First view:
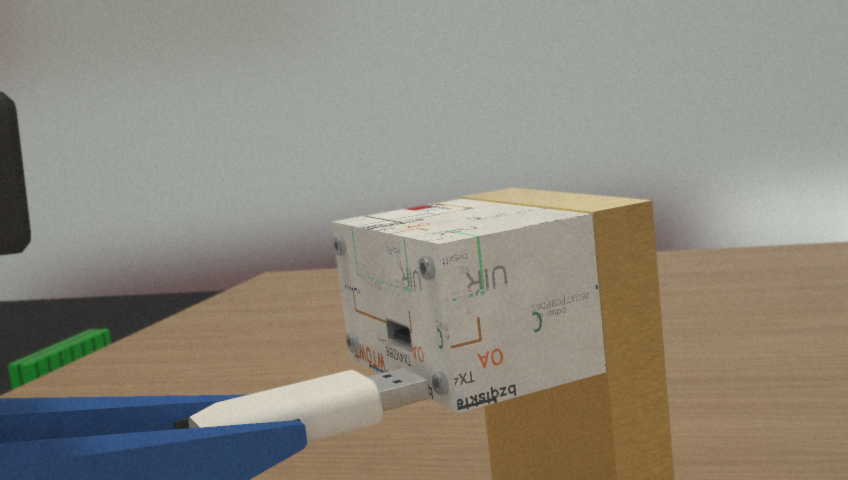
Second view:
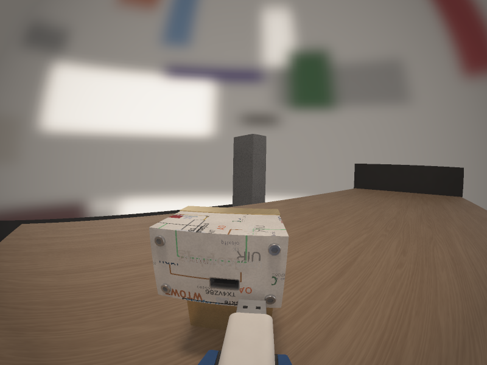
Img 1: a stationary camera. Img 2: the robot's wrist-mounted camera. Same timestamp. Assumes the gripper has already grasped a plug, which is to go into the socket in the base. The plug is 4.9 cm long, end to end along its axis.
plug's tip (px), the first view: (417, 382)
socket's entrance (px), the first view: (399, 334)
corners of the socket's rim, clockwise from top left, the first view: (386, 319), (409, 328), (412, 350), (388, 340)
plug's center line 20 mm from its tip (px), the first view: (332, 404)
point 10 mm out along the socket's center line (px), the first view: (359, 343)
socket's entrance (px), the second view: (224, 283)
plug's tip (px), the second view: (252, 303)
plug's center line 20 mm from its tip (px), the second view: (249, 335)
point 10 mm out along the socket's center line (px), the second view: (220, 296)
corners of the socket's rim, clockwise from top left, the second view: (210, 277), (238, 280), (238, 289), (210, 287)
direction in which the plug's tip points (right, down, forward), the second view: [0.08, -0.06, 1.00]
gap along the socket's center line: 0.0025 m
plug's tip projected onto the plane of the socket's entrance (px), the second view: (252, 300)
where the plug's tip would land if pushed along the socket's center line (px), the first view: (427, 380)
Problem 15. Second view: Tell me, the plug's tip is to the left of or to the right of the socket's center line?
right
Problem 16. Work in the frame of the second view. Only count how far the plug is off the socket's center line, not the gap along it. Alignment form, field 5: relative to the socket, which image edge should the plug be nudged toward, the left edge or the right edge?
Left edge
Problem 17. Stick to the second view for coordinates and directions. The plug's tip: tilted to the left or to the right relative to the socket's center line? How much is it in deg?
0 deg
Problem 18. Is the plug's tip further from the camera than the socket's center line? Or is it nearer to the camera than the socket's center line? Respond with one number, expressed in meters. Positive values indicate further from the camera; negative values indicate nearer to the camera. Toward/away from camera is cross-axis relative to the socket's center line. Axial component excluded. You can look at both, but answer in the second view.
0.0065
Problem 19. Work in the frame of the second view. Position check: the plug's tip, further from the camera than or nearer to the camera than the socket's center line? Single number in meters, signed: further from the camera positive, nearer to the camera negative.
0.0065
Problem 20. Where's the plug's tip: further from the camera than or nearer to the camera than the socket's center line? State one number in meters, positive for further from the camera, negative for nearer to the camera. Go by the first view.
-0.0096
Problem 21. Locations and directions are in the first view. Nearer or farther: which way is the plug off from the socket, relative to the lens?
Nearer
